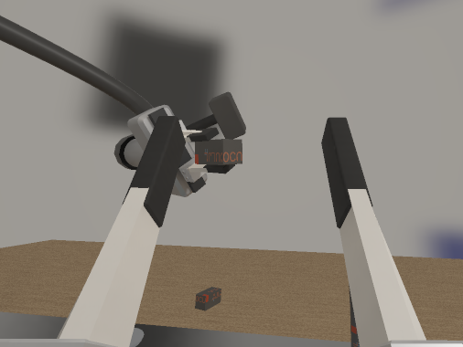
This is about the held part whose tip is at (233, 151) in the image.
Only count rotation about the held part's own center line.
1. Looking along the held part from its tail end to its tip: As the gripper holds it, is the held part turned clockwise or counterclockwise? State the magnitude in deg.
Counterclockwise, 31°
